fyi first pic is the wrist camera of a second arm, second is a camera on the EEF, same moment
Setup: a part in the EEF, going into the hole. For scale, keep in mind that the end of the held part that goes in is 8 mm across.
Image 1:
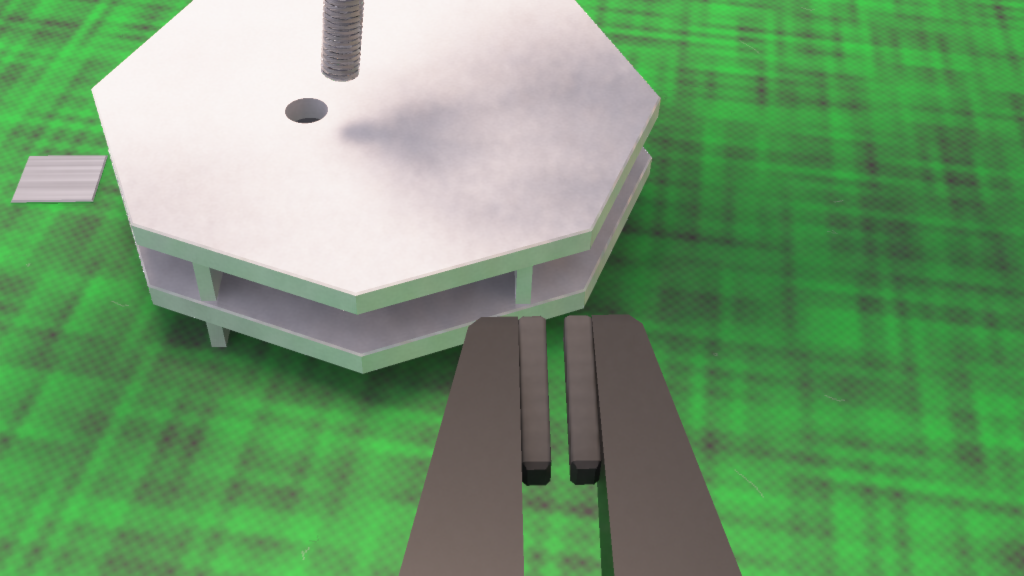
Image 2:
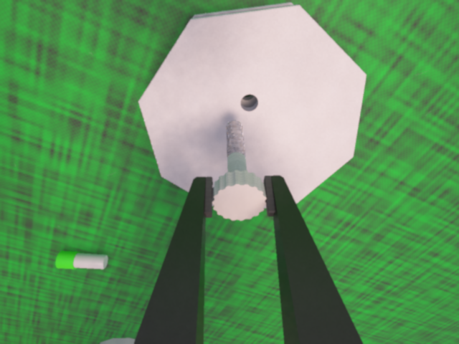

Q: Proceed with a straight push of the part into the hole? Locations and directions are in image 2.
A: No. Tilt the part's back end 7 degrees toward the camera, pivoting on its tip. Shift the part 9 mm right and 5 mm toward the camera. Then push it straight in.
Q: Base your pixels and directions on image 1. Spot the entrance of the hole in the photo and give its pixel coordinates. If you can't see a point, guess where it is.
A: [306, 110]
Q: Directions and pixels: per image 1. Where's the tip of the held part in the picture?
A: [339, 72]
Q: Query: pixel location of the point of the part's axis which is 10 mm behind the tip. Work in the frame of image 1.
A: [342, 28]
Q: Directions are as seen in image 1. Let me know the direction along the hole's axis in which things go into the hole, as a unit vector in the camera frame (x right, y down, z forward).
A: [-0.03, 0.71, 0.71]
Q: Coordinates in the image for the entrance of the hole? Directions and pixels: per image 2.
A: [249, 103]
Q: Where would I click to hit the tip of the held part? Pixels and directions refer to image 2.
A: [234, 126]
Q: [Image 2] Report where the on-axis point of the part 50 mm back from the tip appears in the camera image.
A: [239, 203]
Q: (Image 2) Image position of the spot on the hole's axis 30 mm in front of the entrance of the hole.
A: [254, 128]
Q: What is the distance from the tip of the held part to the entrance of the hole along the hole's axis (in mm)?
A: 14 mm
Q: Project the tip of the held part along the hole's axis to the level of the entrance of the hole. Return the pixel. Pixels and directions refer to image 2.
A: [233, 115]
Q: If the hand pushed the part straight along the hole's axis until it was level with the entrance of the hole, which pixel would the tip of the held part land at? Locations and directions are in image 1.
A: [344, 128]
